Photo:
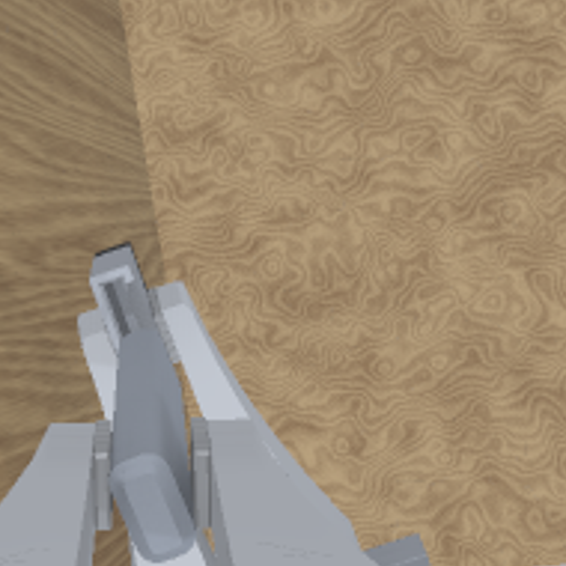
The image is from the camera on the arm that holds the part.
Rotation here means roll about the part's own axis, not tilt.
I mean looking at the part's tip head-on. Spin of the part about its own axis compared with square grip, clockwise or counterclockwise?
clockwise

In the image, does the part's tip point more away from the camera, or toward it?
away
